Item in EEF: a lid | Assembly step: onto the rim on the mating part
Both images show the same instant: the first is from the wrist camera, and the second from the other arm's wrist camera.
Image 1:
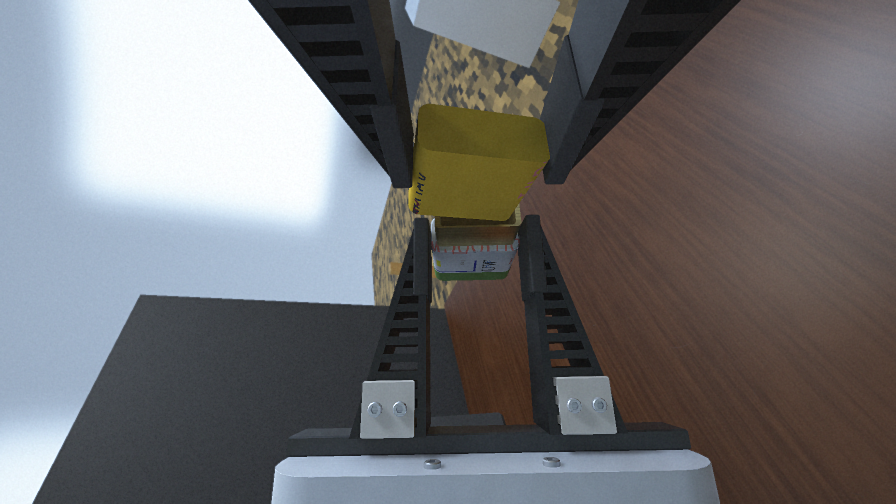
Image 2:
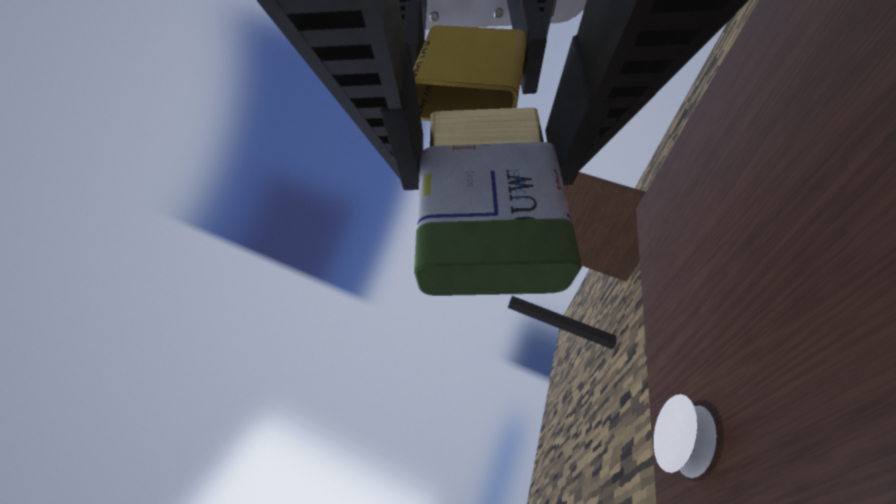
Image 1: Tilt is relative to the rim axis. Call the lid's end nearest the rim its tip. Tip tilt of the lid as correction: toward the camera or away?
As correction, the tip should be tilted 2° away from the camera.

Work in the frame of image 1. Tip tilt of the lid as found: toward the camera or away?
As found, the tip is tilted 2° toward the camera.

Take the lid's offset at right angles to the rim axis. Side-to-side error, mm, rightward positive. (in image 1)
-6.5 mm

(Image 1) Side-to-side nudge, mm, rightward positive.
6.5 mm

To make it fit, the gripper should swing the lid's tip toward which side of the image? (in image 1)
Right

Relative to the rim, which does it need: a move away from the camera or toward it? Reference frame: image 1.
away
